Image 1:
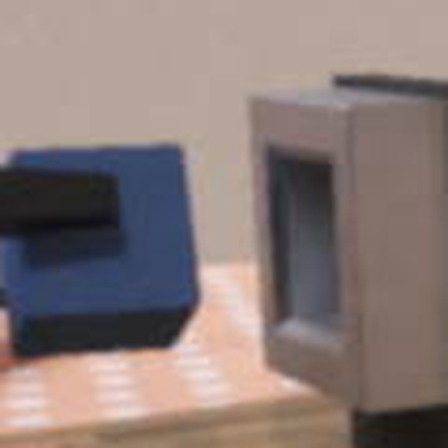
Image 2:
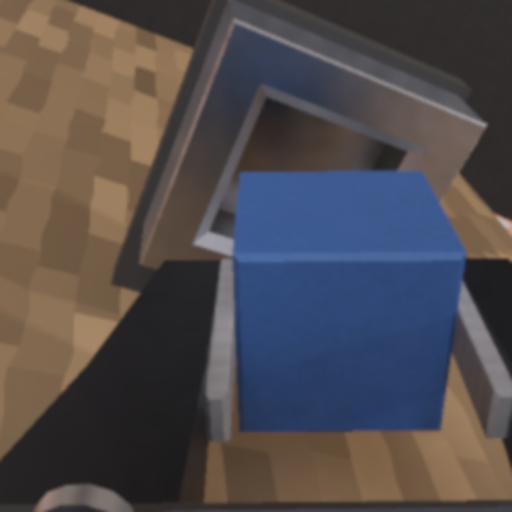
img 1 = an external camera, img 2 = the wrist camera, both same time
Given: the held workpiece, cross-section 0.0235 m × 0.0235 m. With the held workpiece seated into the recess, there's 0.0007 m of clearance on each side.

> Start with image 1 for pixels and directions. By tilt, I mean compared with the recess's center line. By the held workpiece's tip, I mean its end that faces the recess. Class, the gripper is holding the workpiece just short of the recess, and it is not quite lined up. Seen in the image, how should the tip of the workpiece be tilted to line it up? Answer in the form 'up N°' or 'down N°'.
up 2°
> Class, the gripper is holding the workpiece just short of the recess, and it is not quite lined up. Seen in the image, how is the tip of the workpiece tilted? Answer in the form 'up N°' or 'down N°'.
down 2°
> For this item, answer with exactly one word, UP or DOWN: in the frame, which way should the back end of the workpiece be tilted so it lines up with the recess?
DOWN
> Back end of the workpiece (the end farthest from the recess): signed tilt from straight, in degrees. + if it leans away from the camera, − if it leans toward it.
6°
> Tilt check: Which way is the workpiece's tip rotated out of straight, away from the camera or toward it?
The tip is rotated 6° toward the camera.
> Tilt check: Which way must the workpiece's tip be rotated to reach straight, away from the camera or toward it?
The tip must be rotated 6° away from the camera.
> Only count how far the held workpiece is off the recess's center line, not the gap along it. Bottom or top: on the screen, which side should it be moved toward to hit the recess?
bottom
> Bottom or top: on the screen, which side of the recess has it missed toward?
top
